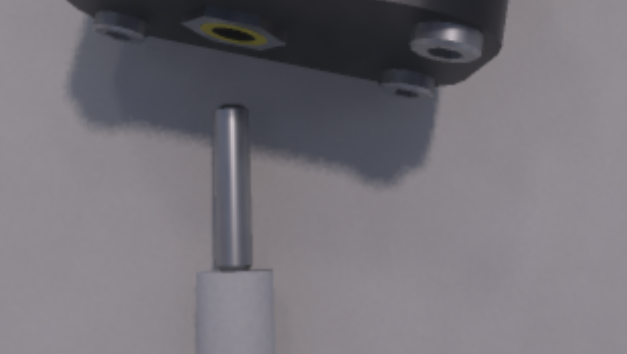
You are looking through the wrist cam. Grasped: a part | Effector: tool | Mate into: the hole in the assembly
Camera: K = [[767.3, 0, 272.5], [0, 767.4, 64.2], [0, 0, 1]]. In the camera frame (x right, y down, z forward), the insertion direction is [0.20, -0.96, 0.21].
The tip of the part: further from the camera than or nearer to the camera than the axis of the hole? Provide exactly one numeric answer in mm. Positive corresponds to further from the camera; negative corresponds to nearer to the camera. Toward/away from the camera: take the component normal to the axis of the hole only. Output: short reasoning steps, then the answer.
Tip at (231, 105), hole at (233, 34)
Gap along the axis ≈ 5.7 mm
Pushed straight in, it lands at (241, 57)
Its miss has a component of 21.1 px further from the camera
Scale that way ≈ 2.1 px/mm
Offset = 21.1 / 2.1 = 10.0 mm
Answer: +10.0
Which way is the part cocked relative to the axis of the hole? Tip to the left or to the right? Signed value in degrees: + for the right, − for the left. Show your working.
Tip at (231, 105)
20 mm back along its center line: (235, 290)
If it were straight, that would be at (192, 286)
The difference has a component of 42.8 px to the right
At about 9.33 px/mm, that's 42.8 / 9.33 = 4.6 mm
Its tail end leans asin(4.6 / 20) = 13° that way, so its tip points to the left
Answer: -13
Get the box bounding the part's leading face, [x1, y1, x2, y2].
[218, 103, 243, 107]
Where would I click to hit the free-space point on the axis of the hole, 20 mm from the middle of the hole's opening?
(189, 232)
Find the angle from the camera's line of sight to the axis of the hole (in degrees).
76°
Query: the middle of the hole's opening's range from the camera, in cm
7.8 cm
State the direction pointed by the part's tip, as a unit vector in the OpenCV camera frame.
[-0.03, -0.98, 0.21]
